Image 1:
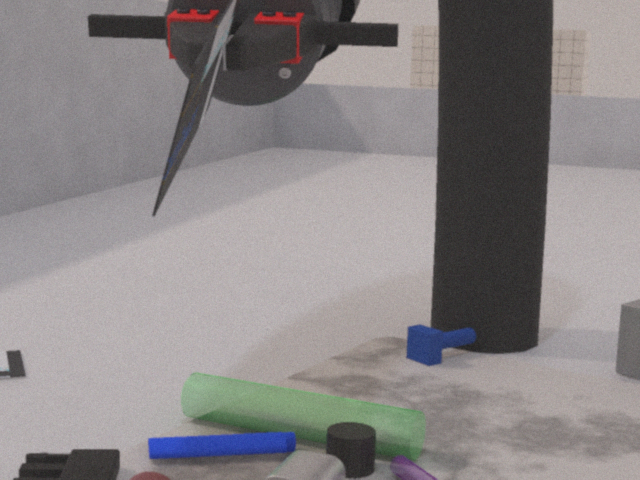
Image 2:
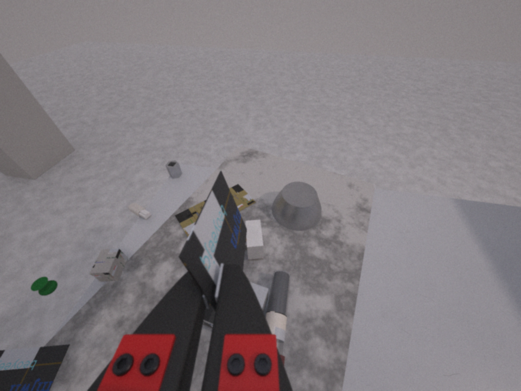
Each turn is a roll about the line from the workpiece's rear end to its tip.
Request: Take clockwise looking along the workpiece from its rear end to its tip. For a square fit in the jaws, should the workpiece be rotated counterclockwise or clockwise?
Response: clockwise
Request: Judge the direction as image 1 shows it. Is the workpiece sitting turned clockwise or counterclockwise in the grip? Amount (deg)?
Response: clockwise, 18 degrees
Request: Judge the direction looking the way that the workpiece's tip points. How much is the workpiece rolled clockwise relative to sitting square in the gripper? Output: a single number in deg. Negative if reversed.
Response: -18
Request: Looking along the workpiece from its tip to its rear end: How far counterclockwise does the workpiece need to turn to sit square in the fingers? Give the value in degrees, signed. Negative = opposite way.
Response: +18
